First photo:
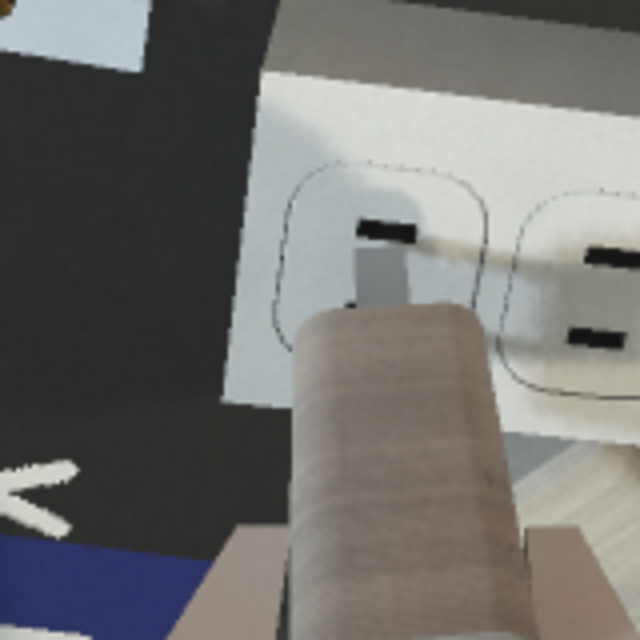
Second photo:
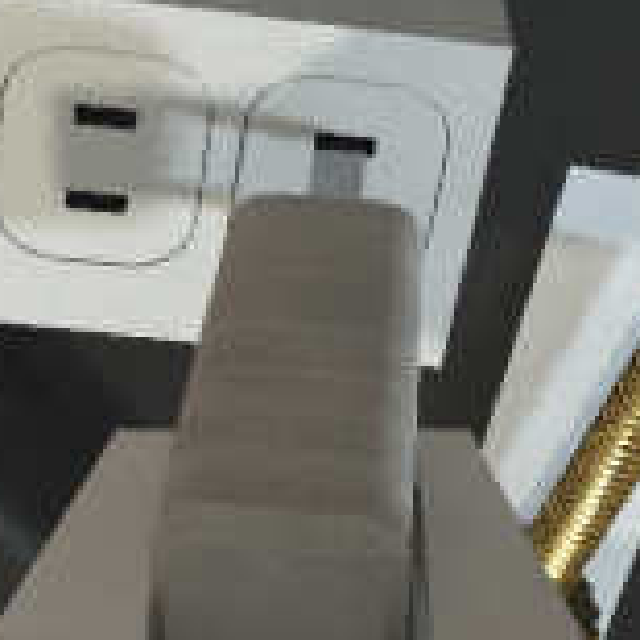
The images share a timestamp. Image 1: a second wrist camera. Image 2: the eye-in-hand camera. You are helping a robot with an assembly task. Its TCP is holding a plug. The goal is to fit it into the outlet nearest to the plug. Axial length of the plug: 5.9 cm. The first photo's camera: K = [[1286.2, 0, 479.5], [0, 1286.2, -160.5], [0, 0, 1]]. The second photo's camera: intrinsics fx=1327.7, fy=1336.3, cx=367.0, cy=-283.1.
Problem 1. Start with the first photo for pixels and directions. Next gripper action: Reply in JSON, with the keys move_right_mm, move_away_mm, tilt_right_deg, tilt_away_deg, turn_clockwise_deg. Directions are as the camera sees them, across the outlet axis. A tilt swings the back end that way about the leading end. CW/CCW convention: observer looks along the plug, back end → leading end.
{"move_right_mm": 0.1, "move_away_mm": -0.6, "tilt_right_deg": -6, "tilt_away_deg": -3, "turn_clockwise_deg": 7}
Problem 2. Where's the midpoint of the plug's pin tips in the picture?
(378,291)
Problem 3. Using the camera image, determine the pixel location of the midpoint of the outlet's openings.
(380,273)
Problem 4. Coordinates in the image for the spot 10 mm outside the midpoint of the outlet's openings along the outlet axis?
(376,326)
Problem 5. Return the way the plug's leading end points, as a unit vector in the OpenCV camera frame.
[-0.13, -0.37, 0.92]
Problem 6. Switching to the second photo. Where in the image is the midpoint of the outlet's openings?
(337,187)
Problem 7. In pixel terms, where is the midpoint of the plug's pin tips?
(338,198)
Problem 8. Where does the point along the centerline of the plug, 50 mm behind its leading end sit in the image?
(287,567)
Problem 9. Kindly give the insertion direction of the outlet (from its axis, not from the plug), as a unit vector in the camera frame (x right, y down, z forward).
[-0.03, -0.34, 0.94]
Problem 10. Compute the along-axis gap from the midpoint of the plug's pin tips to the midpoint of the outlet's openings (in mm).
3 mm
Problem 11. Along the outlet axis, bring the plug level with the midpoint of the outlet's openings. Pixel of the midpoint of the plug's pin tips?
(338,183)
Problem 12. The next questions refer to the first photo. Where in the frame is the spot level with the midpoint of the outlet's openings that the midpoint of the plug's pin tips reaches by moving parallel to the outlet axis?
(379,276)
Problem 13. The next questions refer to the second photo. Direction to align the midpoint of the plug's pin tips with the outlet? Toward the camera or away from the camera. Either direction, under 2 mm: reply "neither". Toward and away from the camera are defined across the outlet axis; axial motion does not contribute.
neither
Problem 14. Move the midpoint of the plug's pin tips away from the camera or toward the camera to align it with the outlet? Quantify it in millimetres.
away, 1 mm
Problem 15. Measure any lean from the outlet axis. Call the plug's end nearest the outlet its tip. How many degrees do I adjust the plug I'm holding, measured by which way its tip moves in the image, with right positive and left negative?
-6°
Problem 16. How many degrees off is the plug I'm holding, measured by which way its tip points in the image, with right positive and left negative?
6°
